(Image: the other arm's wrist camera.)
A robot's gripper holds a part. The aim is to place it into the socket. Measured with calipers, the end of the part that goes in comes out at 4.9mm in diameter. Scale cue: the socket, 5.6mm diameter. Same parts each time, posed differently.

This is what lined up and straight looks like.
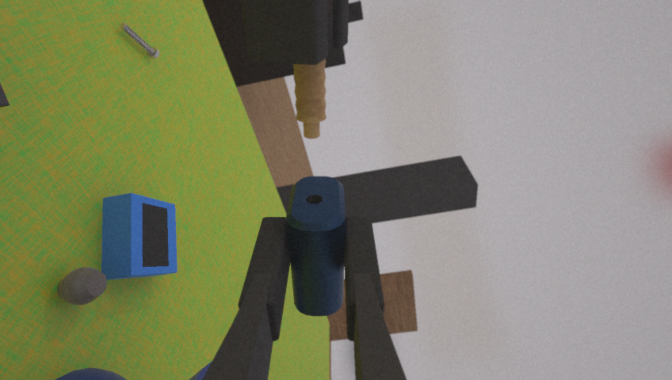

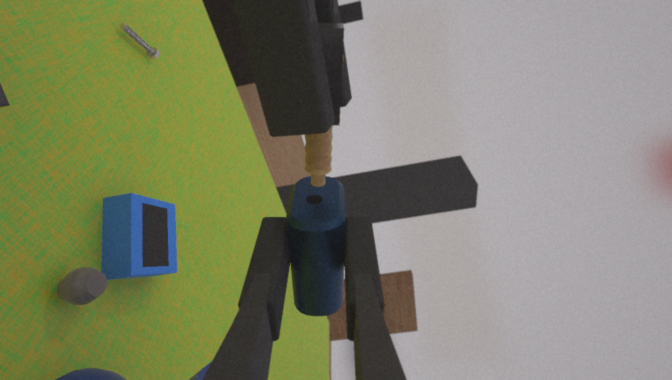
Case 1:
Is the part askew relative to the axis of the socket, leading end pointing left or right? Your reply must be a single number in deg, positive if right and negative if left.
-2

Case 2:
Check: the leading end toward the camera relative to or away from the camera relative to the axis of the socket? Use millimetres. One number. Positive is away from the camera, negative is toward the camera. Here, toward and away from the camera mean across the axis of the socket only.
4.0

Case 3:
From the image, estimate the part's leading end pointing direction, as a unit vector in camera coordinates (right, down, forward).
[-0.04, 0.85, 0.53]

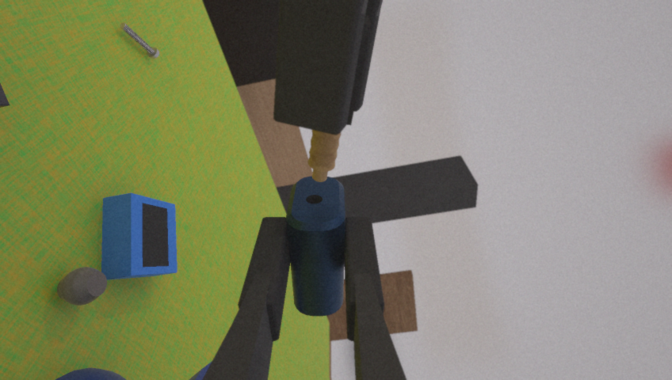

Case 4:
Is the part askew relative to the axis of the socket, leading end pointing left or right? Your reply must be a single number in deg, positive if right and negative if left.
-8

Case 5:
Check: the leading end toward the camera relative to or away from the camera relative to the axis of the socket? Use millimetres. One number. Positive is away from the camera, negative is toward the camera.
1.8

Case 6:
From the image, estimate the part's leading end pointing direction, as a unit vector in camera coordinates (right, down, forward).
[-0.15, 0.78, 0.61]

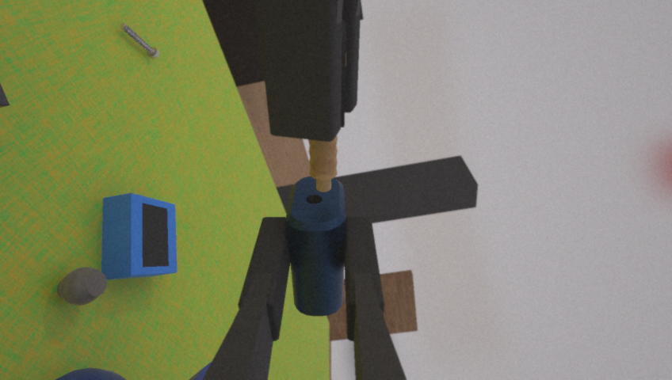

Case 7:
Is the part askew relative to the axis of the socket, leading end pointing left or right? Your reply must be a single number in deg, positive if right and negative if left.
0

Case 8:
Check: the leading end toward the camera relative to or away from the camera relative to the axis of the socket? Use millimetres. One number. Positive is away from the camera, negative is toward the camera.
-1.0

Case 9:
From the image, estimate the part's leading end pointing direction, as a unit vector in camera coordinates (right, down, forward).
[0.00, 0.85, 0.53]
